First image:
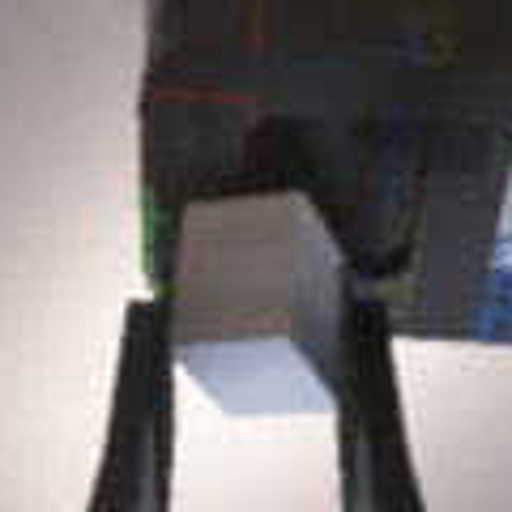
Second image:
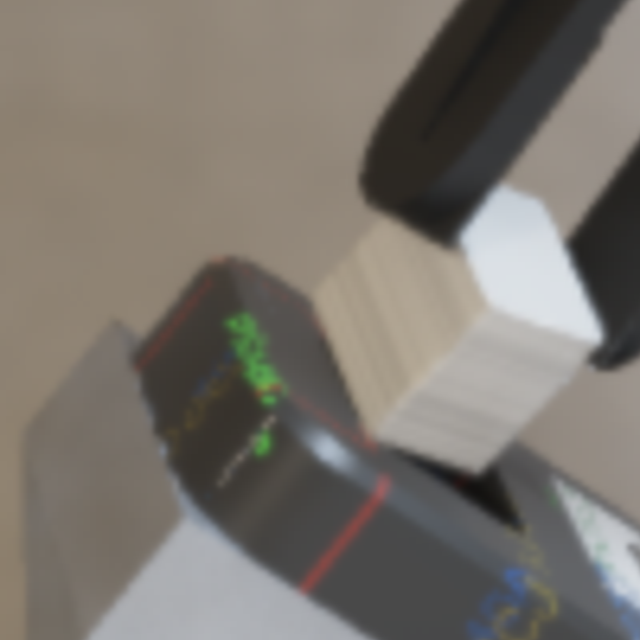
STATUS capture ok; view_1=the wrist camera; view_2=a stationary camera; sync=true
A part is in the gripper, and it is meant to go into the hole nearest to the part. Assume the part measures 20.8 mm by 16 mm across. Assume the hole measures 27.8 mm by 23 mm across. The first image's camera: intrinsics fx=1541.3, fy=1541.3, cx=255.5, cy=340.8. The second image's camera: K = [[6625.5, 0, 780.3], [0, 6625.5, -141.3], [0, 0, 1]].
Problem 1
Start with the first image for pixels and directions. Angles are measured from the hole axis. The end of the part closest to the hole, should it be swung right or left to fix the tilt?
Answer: It should be swung left.

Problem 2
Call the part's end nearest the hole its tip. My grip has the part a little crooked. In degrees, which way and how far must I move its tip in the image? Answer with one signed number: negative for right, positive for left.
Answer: 3°

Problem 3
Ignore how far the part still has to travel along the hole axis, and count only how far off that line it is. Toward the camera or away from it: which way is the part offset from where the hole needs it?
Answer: Away

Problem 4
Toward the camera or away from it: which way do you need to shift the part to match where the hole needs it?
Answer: Toward

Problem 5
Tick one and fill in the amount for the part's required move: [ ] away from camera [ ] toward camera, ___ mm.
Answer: Toward camera, 3.5 mm

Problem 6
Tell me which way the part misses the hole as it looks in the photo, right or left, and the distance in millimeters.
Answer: Left, 7.5 millimeters

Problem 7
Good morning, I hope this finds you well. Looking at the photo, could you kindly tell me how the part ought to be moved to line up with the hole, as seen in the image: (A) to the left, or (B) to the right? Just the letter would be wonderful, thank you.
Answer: B

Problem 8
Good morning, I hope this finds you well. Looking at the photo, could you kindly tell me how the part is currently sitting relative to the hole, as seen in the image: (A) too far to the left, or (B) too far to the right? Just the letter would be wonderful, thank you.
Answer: A

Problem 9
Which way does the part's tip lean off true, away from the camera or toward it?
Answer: Toward

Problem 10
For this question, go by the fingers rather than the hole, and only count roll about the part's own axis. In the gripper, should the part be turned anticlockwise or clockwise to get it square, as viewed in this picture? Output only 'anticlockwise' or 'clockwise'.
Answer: clockwise

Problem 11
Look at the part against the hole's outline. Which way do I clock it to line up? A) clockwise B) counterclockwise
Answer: A

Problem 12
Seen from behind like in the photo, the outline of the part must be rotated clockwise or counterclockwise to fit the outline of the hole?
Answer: clockwise
